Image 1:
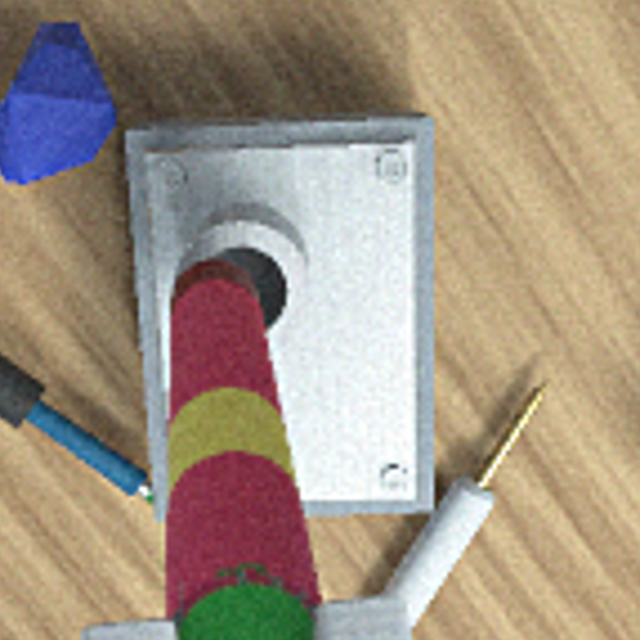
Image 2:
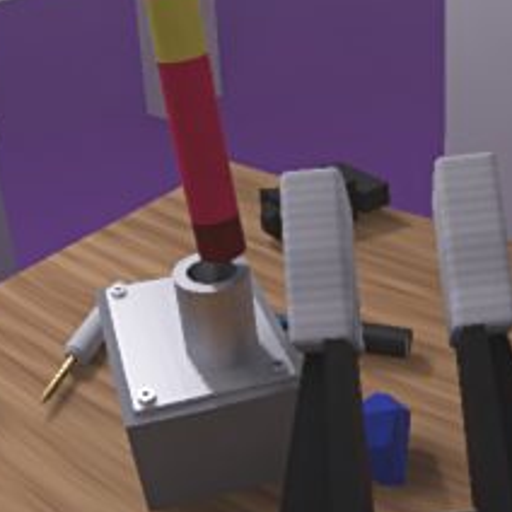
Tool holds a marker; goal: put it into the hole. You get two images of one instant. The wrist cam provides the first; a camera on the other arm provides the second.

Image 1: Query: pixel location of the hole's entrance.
(242, 292)
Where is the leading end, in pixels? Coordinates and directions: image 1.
(214, 301)
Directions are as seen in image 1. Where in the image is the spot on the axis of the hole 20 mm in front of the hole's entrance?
(238, 313)
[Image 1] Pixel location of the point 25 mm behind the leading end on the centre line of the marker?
(218, 344)
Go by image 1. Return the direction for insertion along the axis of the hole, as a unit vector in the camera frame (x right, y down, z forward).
[0.00, -0.34, 0.94]
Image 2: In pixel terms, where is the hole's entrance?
(211, 270)
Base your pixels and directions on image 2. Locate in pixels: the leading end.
(223, 253)
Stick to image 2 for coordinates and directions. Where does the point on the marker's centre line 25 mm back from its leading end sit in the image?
(208, 184)
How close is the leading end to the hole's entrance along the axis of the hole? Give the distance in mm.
5.1 mm
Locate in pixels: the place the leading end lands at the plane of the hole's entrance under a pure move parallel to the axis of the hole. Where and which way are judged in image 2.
(225, 266)
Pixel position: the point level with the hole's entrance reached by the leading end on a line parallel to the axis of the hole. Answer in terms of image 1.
(216, 296)
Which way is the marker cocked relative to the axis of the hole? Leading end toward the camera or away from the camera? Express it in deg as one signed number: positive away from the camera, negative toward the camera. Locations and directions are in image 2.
-5
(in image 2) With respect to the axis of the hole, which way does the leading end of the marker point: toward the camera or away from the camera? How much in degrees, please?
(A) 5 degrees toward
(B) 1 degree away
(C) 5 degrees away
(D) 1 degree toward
A
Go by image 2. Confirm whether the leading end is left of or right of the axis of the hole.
Right
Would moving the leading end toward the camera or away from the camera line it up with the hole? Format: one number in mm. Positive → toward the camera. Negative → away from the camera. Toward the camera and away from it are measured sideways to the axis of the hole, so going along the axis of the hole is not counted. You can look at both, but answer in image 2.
1.4
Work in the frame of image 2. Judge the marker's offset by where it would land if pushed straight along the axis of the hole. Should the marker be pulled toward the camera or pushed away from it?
pulled
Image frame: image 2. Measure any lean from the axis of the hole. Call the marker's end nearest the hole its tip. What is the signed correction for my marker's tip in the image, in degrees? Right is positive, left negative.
-5°
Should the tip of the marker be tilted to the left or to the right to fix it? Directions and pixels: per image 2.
The tip should be tilted to the left.
